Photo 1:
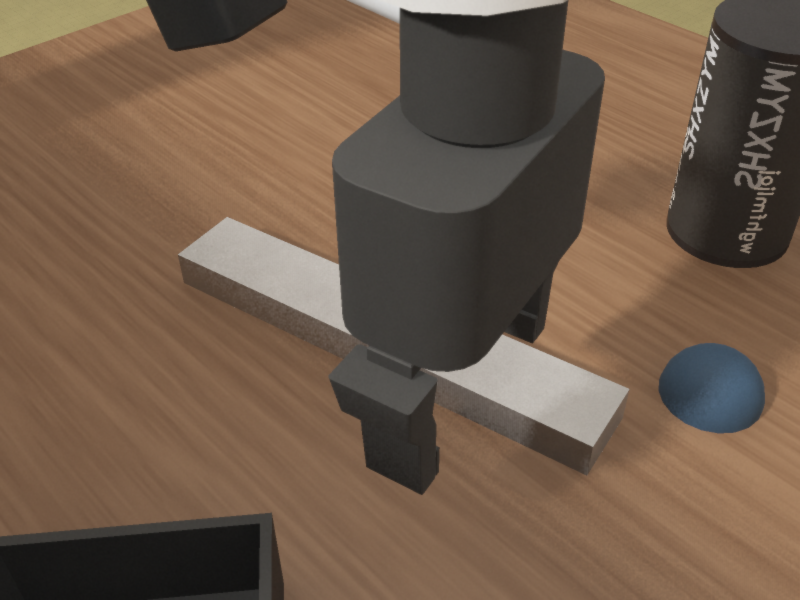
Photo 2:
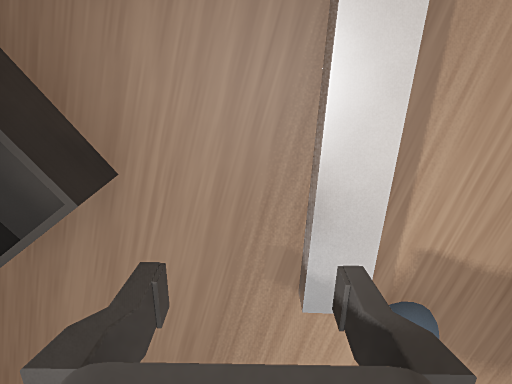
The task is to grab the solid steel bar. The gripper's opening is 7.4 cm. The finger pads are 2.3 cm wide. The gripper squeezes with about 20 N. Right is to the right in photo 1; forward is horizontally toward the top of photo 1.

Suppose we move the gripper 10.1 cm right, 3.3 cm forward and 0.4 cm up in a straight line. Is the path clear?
Yes.
